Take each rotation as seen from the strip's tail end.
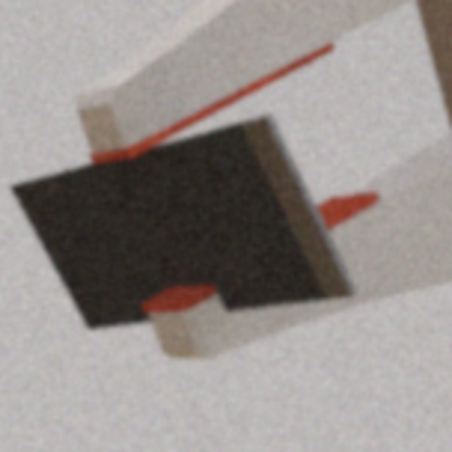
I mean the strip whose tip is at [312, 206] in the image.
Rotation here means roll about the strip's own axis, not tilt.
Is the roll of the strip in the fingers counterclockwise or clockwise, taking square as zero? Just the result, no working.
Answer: Clockwise
